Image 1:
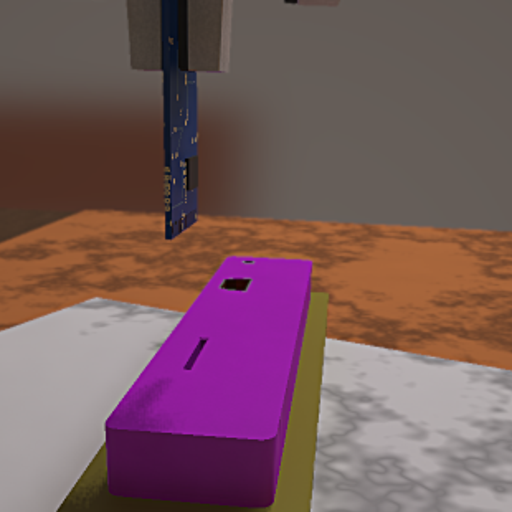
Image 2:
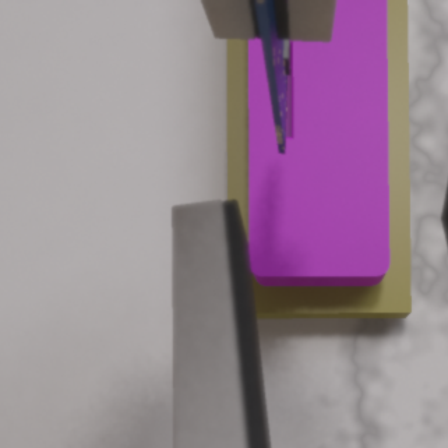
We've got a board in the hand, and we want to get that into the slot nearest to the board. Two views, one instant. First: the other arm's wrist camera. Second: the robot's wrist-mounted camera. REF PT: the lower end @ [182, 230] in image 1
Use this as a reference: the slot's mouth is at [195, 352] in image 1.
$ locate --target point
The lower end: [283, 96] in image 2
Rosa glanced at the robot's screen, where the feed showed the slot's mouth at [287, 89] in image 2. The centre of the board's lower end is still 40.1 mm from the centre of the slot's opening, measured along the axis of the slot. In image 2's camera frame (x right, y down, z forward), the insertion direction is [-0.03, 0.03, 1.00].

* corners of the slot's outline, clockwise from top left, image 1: [200, 337], [207, 338], [189, 368], [181, 368]

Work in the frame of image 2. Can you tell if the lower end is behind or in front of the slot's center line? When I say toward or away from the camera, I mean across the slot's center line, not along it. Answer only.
in front

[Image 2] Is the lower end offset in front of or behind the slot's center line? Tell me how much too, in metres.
in front, 0.0192 m
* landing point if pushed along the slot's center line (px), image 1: [183, 375]
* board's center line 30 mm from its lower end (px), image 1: [181, 107]
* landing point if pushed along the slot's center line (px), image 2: [290, 155]
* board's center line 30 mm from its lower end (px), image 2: [276, 30]
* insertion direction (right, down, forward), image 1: [-0.03, 0.95, 0.32]
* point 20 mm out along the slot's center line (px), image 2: [284, 57]
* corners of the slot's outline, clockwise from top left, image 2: [283, 43], [291, 43], [291, 136], [284, 136]
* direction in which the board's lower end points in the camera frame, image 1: [-0.03, 0.95, 0.32]
